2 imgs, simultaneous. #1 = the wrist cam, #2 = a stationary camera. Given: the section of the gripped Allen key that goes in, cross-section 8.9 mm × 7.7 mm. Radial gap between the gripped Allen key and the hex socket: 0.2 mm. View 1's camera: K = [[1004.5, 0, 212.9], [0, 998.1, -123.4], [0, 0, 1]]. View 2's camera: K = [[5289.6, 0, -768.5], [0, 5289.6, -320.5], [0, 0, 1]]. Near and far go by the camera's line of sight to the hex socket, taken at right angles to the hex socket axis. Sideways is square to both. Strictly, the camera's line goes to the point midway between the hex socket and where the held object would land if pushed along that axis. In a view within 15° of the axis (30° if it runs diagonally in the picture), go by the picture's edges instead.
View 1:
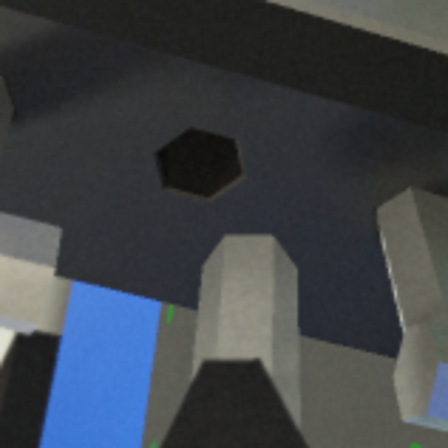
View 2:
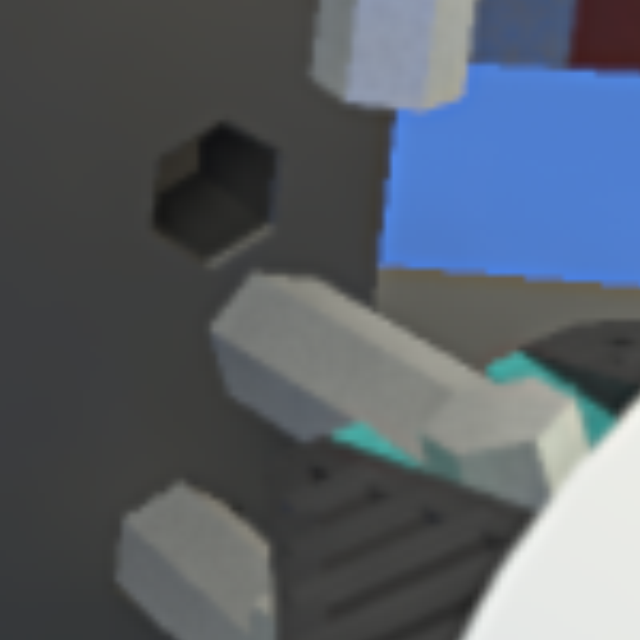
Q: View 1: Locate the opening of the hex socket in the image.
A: (200, 165)
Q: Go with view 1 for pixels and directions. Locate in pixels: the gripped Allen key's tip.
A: (249, 263)
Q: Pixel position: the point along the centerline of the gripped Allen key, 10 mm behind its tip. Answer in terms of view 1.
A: (246, 348)
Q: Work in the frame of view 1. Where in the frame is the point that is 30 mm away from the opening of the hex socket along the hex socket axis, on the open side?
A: (204, 429)
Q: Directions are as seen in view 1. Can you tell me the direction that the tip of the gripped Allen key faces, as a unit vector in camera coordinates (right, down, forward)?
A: [0.06, -0.38, 0.92]
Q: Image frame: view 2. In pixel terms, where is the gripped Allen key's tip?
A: (268, 334)
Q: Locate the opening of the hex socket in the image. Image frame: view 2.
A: (217, 194)
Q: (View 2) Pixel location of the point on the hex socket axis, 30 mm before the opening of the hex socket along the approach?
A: (445, 370)
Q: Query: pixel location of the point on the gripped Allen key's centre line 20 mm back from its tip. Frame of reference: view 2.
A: (427, 430)
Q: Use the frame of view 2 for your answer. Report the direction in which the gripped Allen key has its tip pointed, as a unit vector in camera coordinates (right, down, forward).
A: [-0.28, -0.17, 0.95]
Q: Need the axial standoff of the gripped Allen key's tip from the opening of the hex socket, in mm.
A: 10.6 mm
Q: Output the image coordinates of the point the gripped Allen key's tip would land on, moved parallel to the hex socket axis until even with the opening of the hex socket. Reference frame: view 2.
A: (193, 273)
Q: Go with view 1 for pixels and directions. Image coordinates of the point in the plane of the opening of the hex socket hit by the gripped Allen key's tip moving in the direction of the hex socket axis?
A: (244, 186)
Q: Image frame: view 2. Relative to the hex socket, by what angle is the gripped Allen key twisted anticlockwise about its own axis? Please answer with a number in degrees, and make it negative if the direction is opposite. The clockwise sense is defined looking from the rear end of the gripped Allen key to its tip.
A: +20.8
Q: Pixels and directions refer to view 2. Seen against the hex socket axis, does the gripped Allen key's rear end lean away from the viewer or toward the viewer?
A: toward
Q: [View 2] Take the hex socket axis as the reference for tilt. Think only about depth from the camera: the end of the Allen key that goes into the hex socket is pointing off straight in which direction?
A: Away from the camera
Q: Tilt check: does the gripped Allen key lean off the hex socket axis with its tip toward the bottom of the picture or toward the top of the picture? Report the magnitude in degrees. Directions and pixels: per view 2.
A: down, 4.1°
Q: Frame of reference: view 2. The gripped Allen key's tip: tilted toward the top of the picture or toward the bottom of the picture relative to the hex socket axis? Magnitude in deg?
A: down, 4.1°
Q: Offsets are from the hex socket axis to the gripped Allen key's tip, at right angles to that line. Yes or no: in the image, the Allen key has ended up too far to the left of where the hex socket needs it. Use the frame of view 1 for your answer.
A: No
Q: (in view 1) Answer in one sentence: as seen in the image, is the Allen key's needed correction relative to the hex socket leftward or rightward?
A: Its needed correction is leftward.
